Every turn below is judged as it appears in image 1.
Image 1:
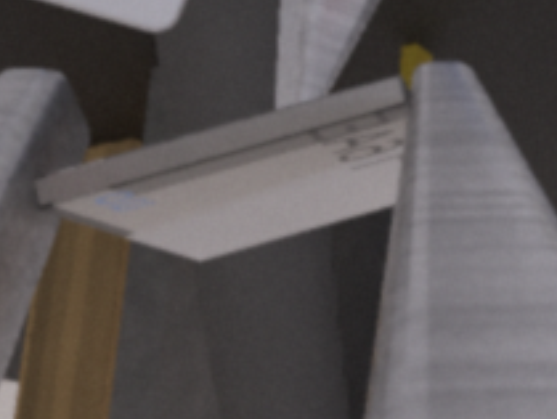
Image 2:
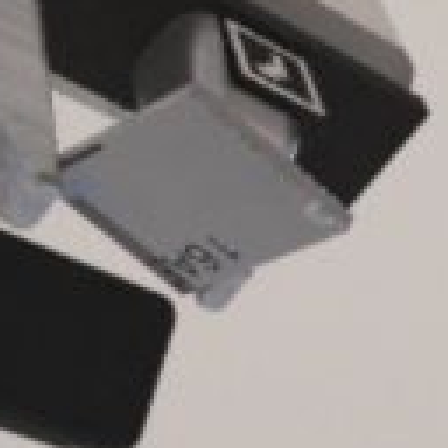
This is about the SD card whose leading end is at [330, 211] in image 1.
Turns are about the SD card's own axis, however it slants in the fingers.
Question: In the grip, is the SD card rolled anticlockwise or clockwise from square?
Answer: Anticlockwise
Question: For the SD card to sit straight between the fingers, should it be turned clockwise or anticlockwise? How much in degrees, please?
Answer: Clockwise, 15.5°
